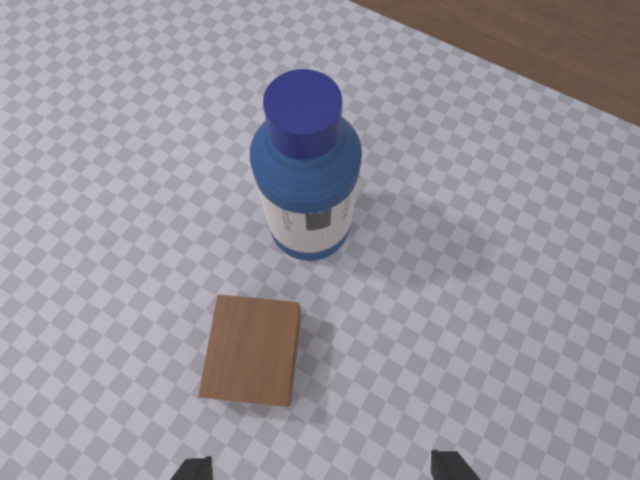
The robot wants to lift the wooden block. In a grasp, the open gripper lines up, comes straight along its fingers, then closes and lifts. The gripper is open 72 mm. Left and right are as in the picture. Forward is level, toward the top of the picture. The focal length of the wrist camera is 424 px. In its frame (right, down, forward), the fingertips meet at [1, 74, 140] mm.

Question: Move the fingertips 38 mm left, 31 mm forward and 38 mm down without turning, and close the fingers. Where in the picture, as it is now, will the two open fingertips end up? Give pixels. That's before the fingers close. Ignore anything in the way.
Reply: [153, 375] and [316, 371]

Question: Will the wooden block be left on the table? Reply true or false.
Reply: true
